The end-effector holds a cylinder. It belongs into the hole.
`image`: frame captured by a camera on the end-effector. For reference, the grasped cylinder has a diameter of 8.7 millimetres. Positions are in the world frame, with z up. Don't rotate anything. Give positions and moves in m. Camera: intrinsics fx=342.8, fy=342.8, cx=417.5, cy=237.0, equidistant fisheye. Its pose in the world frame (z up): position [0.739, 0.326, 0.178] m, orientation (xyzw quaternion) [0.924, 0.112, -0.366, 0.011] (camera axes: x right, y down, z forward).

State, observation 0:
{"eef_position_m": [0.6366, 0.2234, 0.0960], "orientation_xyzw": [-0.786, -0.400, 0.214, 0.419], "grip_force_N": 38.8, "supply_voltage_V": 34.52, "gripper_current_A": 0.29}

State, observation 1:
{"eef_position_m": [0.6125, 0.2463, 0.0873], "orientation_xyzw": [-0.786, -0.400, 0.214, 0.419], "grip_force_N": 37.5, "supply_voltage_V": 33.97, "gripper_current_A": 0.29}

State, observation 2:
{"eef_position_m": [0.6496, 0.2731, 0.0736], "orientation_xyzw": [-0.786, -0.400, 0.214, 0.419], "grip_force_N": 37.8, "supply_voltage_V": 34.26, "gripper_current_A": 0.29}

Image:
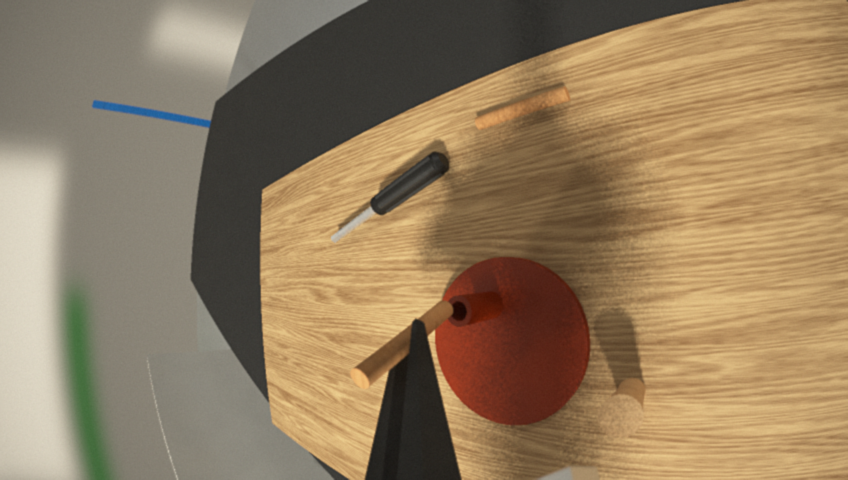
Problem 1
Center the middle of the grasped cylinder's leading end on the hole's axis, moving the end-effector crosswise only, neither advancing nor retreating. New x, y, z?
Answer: [0.6511, 0.2712, 0.0736]
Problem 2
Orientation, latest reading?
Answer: [-0.786, -0.400, 0.214, 0.419]
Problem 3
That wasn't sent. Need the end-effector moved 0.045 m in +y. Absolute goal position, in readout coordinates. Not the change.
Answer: [0.6496, 0.3181, 0.0736]
